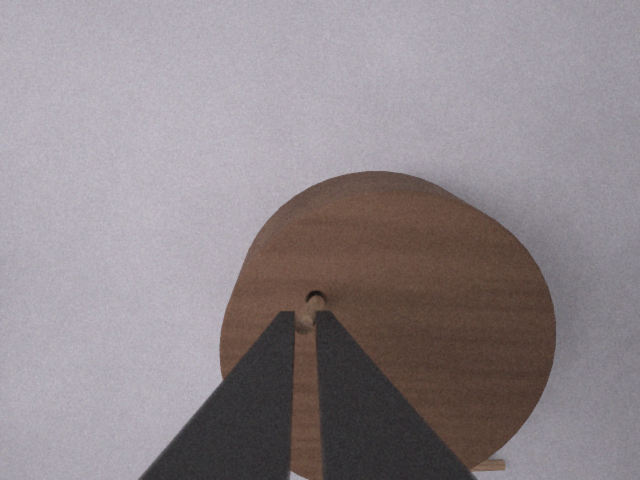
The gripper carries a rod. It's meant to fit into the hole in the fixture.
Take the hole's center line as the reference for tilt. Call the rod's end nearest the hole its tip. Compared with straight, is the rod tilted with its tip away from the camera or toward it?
It's tilted with its tip away from the camera.
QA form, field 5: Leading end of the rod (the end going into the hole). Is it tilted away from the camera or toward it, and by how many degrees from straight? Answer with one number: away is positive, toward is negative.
15°
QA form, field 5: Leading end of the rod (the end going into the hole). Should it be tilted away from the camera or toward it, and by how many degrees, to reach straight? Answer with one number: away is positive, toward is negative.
-15°
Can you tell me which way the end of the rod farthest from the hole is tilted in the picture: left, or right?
Left
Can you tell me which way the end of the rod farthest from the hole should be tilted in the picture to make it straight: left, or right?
Right
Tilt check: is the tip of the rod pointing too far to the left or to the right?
right
